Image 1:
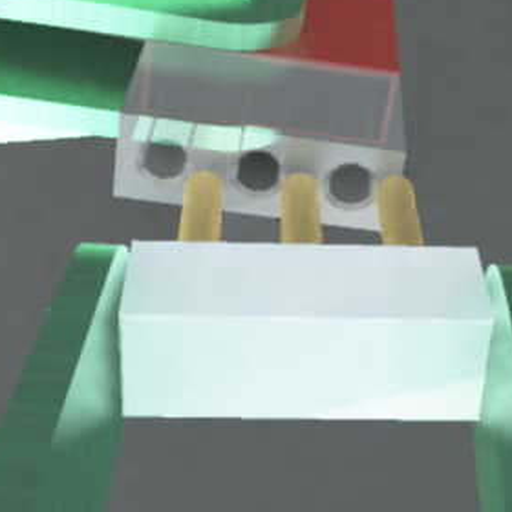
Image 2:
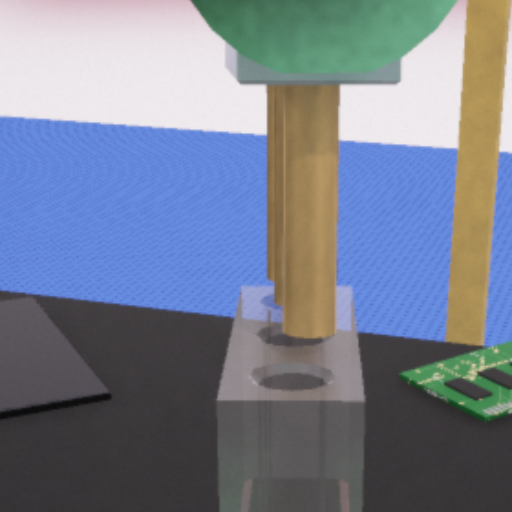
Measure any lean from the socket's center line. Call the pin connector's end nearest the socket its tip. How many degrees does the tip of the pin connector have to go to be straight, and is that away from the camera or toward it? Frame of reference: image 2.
3°, away from the camera

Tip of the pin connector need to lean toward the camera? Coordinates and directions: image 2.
No

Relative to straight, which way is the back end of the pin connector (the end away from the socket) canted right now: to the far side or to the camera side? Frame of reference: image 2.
Far side

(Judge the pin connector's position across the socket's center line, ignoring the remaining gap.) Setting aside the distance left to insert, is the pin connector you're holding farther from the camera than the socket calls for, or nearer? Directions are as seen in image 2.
Farther

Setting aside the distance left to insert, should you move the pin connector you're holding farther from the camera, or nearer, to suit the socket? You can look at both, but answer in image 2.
Nearer
